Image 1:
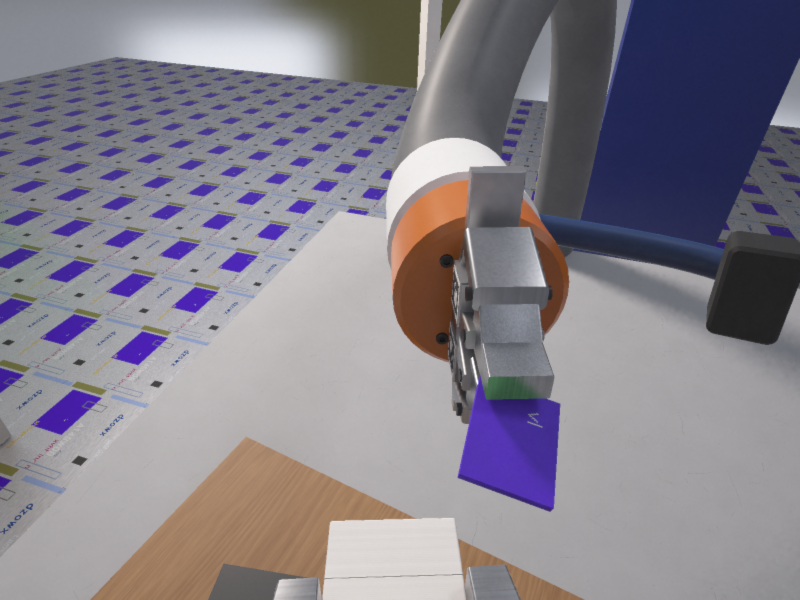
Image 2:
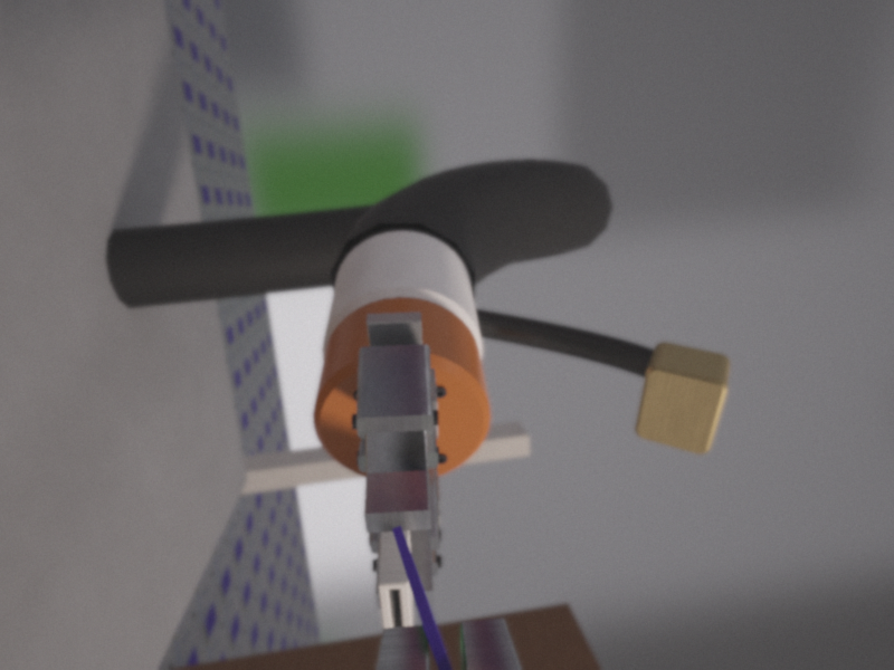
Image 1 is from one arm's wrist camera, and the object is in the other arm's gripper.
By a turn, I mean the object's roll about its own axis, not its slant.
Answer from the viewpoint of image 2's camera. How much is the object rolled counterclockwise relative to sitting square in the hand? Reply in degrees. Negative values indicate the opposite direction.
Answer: 14.3
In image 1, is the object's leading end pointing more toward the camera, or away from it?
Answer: Toward
